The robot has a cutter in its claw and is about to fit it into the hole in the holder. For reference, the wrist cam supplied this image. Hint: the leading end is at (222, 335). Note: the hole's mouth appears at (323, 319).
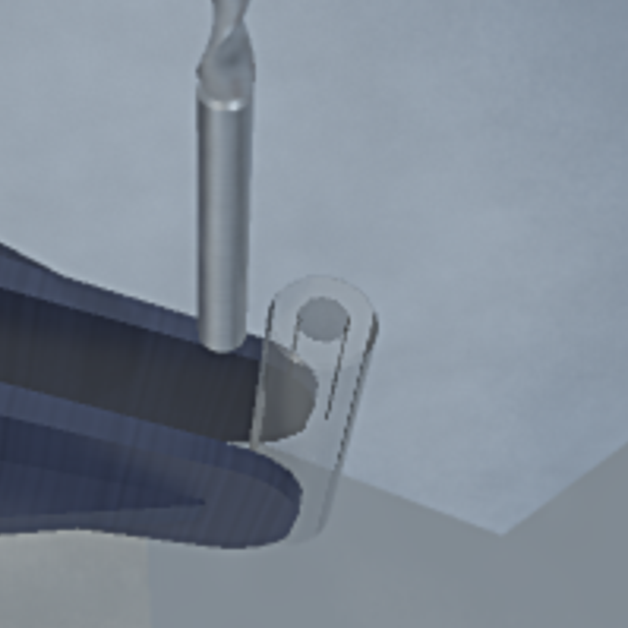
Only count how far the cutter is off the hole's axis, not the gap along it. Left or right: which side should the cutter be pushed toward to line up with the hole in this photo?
right
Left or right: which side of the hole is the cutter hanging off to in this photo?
left
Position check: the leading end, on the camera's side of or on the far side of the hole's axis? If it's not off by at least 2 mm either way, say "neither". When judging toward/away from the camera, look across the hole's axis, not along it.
camera's side
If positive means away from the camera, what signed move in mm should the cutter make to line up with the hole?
+3.9 mm
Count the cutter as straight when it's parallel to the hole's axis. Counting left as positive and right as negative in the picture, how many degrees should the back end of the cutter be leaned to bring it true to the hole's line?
-3°
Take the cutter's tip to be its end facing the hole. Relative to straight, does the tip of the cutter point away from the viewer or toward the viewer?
toward
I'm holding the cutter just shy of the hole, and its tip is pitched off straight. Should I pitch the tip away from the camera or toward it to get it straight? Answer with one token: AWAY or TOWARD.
AWAY
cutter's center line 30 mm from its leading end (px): (226, 24)
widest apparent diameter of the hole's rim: 53 px
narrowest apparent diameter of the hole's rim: 44 px
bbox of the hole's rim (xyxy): [297, 297, 349, 341]
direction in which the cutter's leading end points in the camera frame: [-0.11, 0.57, 0.81]
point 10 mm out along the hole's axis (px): (338, 244)
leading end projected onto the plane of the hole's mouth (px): (220, 348)
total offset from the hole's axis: 8.2 mm
